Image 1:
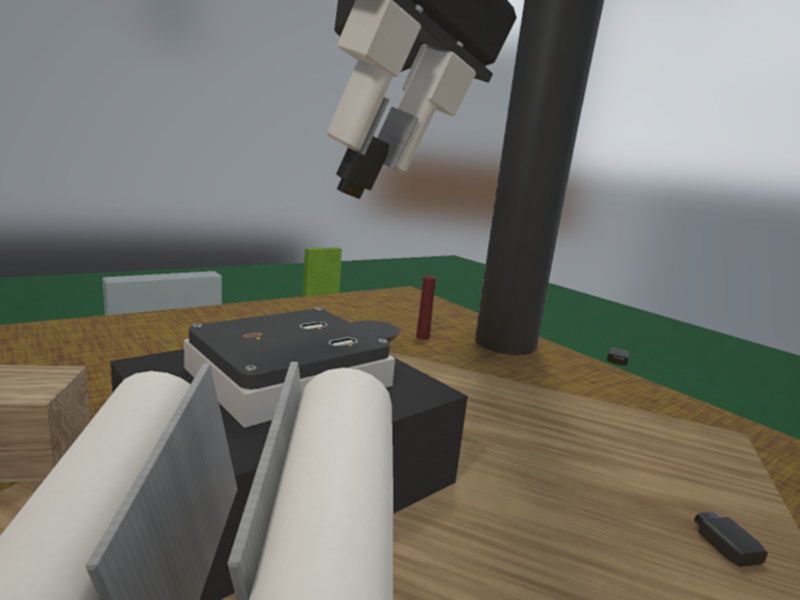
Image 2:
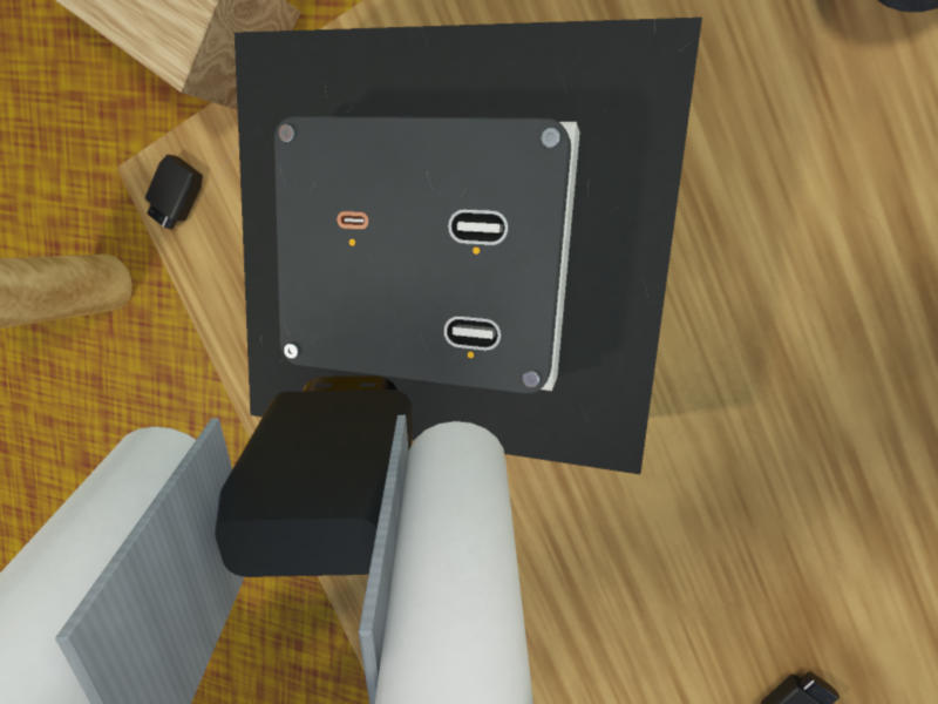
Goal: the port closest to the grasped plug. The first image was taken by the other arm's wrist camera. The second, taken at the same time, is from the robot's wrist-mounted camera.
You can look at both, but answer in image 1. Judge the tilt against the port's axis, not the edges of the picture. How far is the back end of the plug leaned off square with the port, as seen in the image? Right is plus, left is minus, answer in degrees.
21°
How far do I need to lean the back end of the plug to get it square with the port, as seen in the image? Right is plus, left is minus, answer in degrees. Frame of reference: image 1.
-21°
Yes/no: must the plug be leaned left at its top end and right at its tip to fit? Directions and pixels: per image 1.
yes
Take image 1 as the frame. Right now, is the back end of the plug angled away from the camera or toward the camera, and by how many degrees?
Toward the camera, 2 degrees
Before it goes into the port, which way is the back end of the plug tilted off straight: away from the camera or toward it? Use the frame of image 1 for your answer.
The back end is tilted 2° toward the camera.
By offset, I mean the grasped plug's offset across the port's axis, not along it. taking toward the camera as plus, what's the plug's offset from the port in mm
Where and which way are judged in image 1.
-3.9 mm
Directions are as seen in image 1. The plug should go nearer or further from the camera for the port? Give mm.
Nearer, 3.9 mm.
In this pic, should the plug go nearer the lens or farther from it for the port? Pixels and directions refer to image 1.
Nearer
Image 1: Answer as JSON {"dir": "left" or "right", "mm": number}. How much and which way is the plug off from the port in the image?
{"dir": "left", "mm": 2.6}
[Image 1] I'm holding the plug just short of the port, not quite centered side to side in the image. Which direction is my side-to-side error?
Leftward.
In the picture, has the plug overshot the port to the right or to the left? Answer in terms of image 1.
It has overshot to the left.
